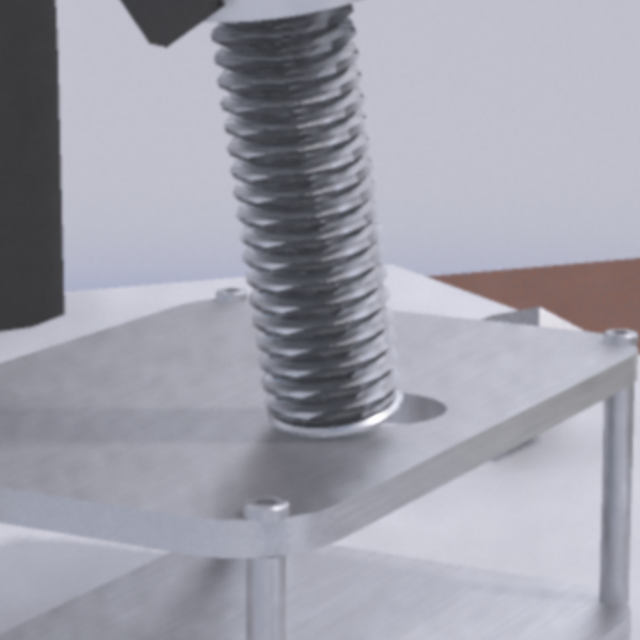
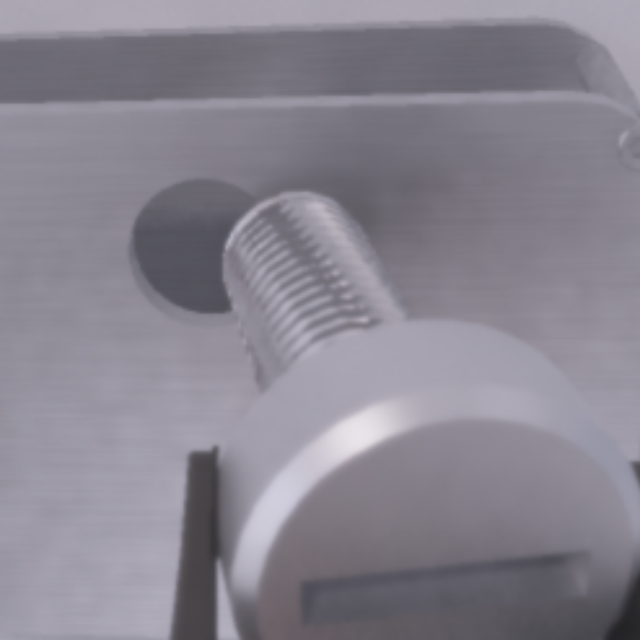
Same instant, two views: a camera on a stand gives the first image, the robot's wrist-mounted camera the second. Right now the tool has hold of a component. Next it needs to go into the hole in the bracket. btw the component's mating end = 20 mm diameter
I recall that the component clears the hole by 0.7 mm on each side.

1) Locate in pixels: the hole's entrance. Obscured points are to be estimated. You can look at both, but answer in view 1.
(373, 408)

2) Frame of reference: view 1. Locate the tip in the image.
(335, 411)

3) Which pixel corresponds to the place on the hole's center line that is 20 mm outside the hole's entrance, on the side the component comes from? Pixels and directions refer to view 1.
(374, 274)

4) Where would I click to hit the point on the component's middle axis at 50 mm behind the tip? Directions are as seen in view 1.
(289, 76)

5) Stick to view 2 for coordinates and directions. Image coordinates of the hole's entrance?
(205, 255)

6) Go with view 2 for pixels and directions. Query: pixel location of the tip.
(292, 259)

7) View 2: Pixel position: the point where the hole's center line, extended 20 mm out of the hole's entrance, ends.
(188, 312)

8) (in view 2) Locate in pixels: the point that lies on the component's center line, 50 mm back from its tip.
(374, 434)

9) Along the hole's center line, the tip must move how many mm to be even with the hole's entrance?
2.2 mm

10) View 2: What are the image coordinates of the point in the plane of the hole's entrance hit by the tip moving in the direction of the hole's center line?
(293, 253)

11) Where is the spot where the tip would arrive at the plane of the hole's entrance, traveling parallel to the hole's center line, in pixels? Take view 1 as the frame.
(335, 425)

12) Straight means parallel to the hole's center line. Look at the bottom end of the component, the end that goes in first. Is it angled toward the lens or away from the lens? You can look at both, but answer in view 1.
away

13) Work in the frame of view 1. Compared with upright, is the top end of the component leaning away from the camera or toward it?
toward

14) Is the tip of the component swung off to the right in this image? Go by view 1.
Yes.

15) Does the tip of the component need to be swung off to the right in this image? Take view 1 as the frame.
No.

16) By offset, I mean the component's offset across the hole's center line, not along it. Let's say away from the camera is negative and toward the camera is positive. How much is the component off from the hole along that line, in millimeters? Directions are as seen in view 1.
+10.8 mm

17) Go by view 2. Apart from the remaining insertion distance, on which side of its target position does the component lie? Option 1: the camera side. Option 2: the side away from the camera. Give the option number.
1

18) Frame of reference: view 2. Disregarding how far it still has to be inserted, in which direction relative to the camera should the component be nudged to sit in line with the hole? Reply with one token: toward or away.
away

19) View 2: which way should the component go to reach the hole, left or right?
left

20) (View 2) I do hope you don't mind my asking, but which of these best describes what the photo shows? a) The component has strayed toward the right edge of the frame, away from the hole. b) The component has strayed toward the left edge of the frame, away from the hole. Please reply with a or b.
a
